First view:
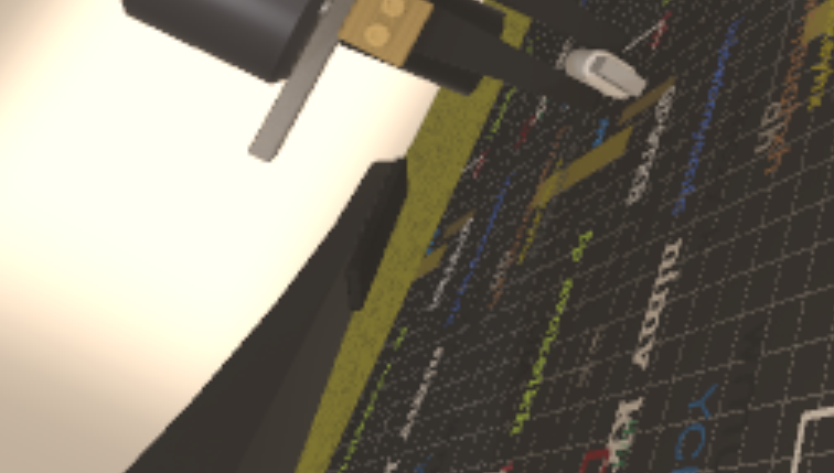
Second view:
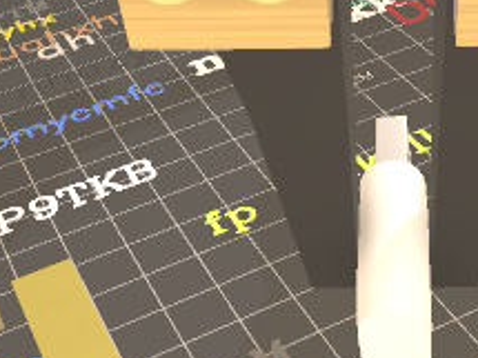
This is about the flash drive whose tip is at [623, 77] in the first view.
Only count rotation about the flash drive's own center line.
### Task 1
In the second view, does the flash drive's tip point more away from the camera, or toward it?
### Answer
Away

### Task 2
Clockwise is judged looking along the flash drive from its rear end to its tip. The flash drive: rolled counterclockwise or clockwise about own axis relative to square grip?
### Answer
Counterclockwise

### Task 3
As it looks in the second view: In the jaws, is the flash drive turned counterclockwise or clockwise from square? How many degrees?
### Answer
Counterclockwise, 5 degrees
